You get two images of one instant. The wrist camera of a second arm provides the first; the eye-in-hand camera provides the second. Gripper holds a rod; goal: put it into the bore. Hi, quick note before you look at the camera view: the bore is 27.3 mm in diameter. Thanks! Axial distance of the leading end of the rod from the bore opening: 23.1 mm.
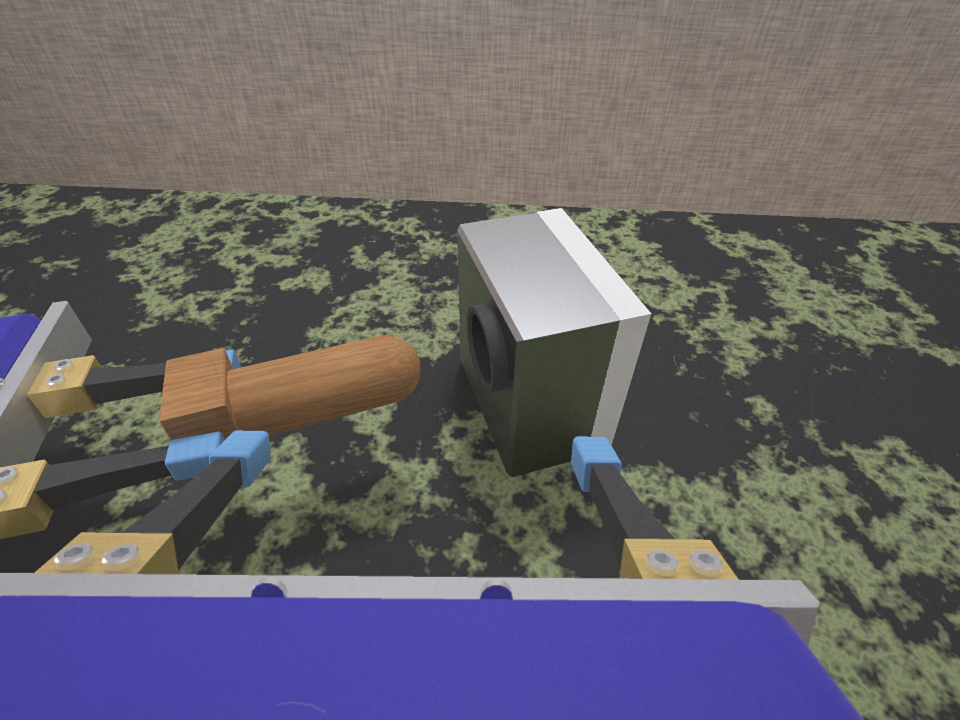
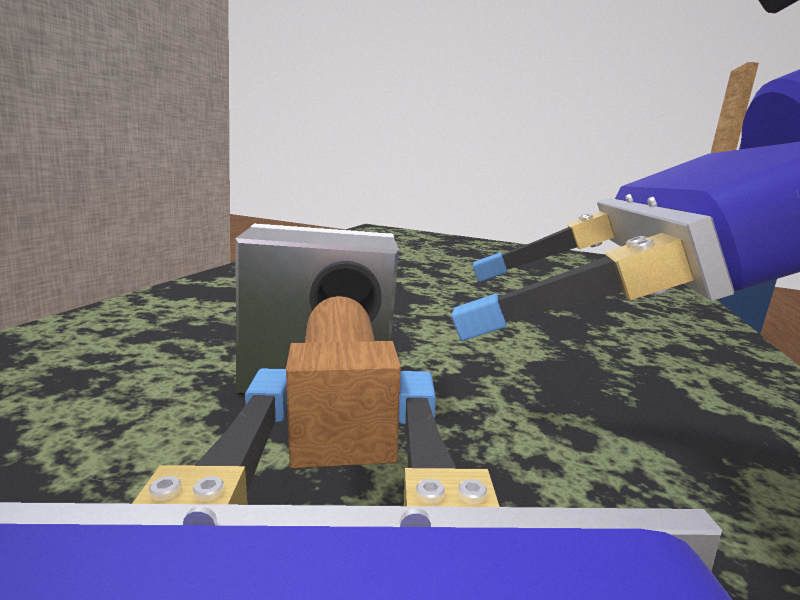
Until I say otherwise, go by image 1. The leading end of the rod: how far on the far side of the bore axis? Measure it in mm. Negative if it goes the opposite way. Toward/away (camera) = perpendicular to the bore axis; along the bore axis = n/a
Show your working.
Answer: Image 1: tip at (418, 361), bore at (478, 349)
Image 2: tip at (338, 318), bore at (345, 298)
Let g be the gap along the axis, d the offset away from image 1's camera, and s the offset downward in image 1
s ≈ -0.3 mm
In image 1 it looks 23.3 mm out along the axis: 0.98 g + 0.22 d = 23.3
In image 2 it looks -2.5 mm across the axis (right is positive): -0.71 d + 0.71 s = -2.5
Solving: g = 23.1 mm, d = 3.2 mm
Final answer: 3.2
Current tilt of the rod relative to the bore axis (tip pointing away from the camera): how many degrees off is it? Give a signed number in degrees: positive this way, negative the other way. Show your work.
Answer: If it were straight, the rod would be seen about 84° from end-on
It's seen about 82° from end-on
Its tail end leans 84 - 82 = 2° closer to the camera, so its tip points farther from the camera
Final answer: 2
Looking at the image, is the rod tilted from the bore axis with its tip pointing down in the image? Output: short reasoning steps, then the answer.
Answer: Tip at (418, 361)
50 mm back along its center line: (283, 395)
If it were straight, that would be at (282, 389)
The difference has a component of 5.1 px down in the image
At about 2.79 px/mm, that's 5.1 / 2.79 = 1.8 mm
Its tail end leans asin(1.8 / 50) = 2° that way, so its tip points up in the image
Final answer: No
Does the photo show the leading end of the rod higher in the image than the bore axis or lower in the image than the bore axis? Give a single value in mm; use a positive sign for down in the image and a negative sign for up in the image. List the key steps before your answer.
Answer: Tip at (418, 361), bore at (478, 349)
Gap along the axis ≈ 23.1 mm
Pushed straight in, it lands at (476, 349)
Its miss has a component of 0.8 px up in the image
Scale that way ≈ 2.58 px/mm
Offset = 0.8 / 2.58 = 0.3 mm
Final answer: -0.3
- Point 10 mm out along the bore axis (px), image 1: (453, 355)
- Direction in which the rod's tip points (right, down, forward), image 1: [0.94, -0.24, 0.25]
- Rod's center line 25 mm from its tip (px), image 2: (339, 339)
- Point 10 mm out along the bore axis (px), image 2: (345, 305)
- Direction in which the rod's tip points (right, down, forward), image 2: [-0.13, -0.29, 0.95]
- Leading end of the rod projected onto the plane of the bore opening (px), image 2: (340, 302)
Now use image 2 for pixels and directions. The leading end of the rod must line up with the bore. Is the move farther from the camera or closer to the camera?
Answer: Closer
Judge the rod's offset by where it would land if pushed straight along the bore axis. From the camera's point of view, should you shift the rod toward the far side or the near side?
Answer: The near side
